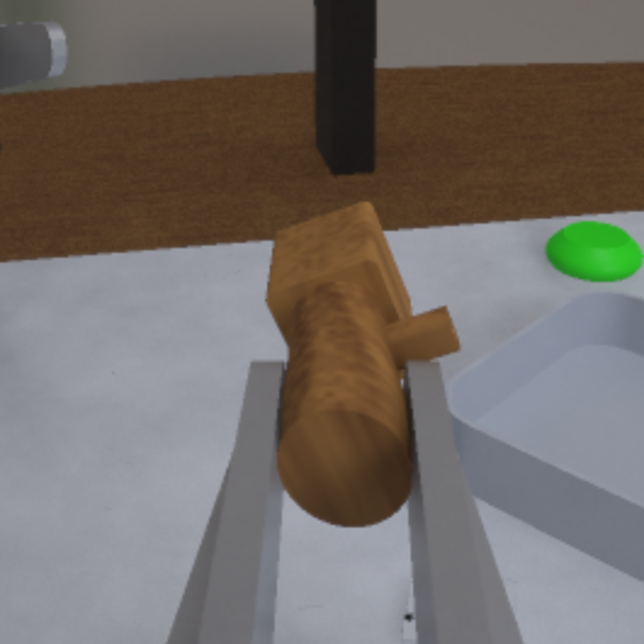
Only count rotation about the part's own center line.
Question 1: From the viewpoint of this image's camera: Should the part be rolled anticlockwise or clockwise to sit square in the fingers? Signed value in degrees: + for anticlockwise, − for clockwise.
-21
